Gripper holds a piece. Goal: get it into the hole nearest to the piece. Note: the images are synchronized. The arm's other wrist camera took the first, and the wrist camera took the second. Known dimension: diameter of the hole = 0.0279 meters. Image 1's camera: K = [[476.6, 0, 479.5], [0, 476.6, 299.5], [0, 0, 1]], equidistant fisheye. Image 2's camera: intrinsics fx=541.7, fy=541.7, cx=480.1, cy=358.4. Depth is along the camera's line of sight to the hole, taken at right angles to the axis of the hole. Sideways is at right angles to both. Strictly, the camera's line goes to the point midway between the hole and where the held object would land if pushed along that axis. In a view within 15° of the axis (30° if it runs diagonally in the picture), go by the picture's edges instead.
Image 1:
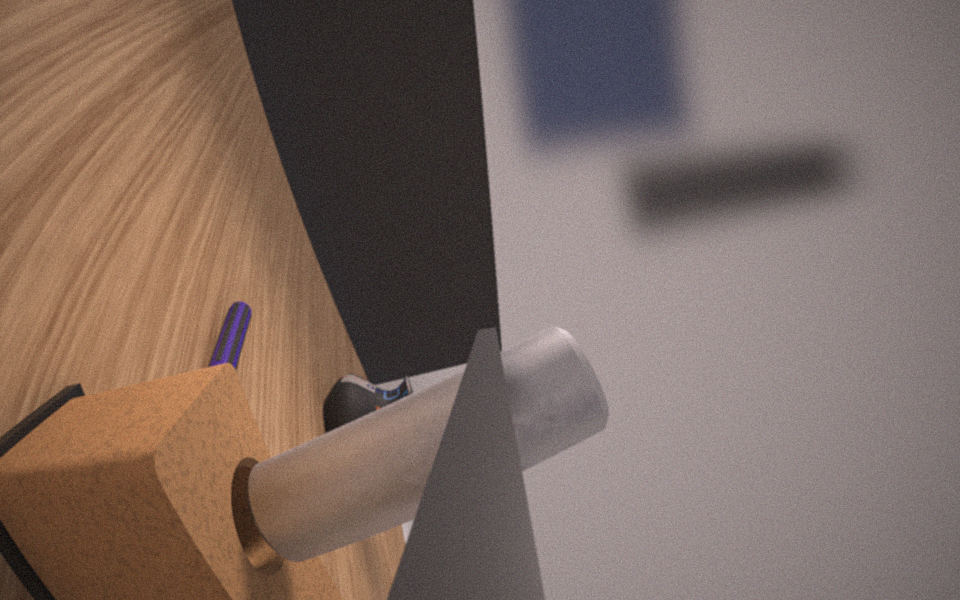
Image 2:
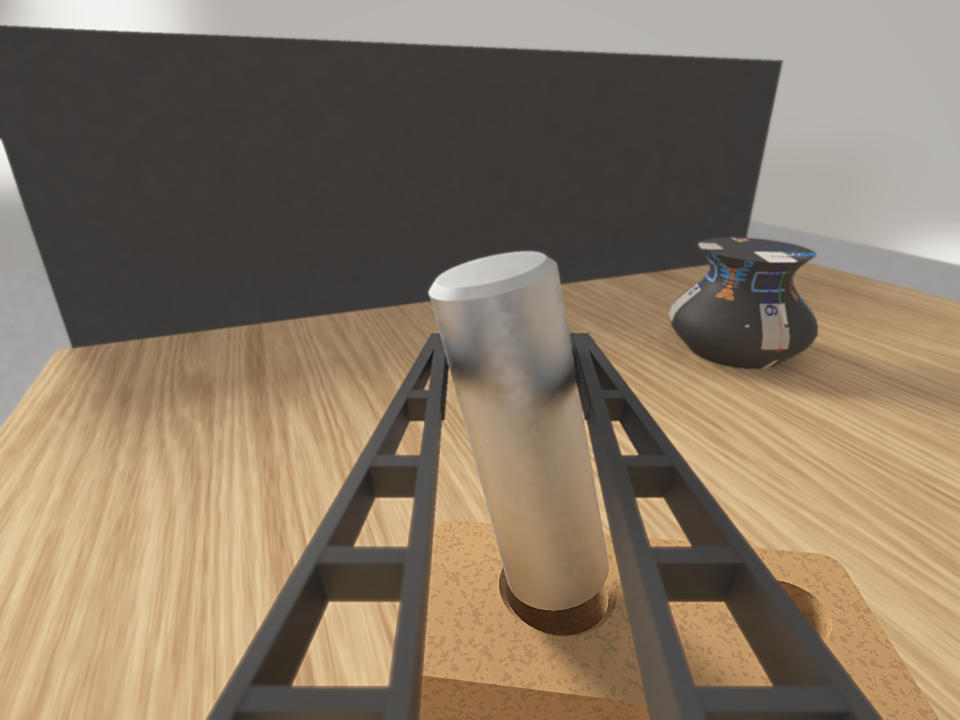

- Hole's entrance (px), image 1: (260, 516)
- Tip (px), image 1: (276, 514)
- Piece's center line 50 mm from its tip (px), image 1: (449, 440)
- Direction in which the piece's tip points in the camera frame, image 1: [-0.90, 0.43, -0.05]
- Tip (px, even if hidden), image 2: (557, 573)
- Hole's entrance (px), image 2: (557, 585)
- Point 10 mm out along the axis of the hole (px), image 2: (559, 557)
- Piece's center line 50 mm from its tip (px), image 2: (522, 413)
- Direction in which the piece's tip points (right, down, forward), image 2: [0.22, 0.90, 0.38]
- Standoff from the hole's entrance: 5 mm
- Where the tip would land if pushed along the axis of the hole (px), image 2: (556, 585)
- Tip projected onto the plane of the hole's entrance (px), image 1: (260, 516)

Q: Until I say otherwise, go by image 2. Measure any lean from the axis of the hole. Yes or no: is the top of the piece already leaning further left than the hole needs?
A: yes

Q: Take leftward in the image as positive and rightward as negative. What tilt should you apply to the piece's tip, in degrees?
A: 12.8°

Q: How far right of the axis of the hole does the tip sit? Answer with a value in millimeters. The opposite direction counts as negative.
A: 0

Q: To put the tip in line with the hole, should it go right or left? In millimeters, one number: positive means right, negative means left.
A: 0
